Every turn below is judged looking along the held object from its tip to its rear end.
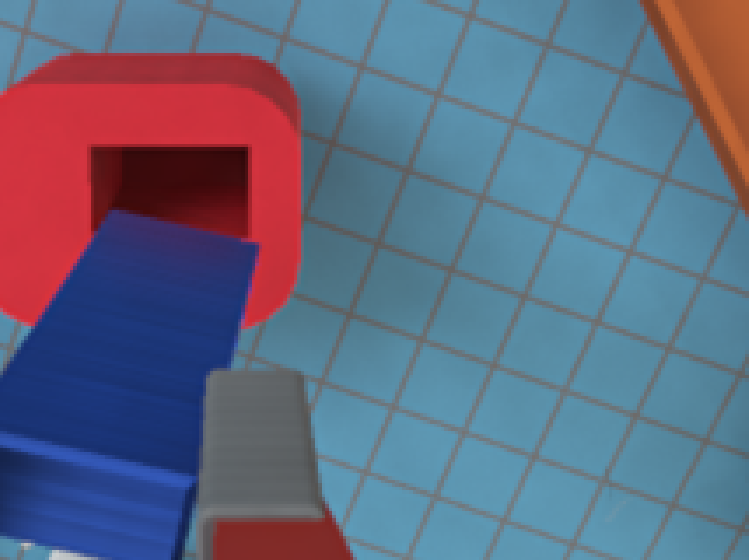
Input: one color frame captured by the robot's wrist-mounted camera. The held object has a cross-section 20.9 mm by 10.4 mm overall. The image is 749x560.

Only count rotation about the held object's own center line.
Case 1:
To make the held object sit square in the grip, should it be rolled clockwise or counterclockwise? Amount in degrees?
12° clockwise
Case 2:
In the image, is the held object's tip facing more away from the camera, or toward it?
Away
